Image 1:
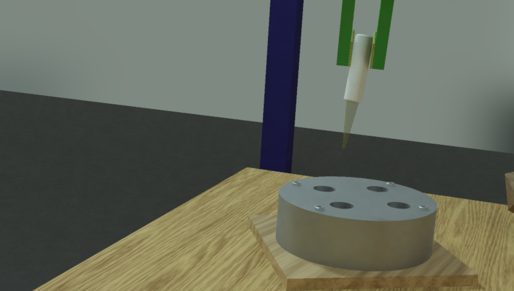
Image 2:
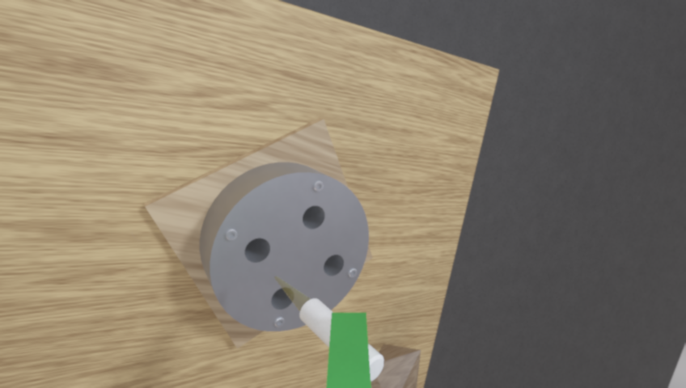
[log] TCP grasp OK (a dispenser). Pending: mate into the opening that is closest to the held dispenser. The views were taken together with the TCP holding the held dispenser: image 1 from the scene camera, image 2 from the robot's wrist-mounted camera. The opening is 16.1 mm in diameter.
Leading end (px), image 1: [343, 148]
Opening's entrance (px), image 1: [341, 205]
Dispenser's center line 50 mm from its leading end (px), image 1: [357, 73]
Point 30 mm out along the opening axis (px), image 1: [345, 162]
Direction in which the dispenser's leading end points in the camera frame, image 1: [-0.18, 0.98, 0.06]
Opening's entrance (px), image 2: [257, 250]
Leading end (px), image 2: [275, 277]
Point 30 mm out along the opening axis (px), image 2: [274, 271]
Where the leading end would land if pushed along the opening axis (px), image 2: [253, 248]
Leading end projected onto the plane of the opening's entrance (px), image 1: [338, 206]

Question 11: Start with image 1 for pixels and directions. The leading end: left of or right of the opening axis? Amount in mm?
Left, 1.9 mm

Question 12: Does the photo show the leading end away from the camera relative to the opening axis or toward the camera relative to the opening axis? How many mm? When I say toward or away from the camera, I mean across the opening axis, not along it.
Toward, 2.5 mm

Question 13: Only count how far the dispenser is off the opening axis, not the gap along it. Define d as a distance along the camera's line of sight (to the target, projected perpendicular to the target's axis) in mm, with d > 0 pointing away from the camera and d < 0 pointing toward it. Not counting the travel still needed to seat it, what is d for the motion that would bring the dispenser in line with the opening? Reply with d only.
2.5

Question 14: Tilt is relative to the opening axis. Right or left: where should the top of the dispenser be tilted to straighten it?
left

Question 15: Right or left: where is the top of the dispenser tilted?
right

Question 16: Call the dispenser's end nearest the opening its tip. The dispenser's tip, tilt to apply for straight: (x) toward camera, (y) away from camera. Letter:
y

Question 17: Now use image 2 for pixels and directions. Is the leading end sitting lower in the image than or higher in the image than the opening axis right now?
Higher

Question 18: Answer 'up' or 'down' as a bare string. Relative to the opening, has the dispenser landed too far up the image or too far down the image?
up

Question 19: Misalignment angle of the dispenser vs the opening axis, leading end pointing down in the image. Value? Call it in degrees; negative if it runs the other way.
-5.3

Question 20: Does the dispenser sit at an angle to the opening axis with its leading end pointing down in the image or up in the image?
Up
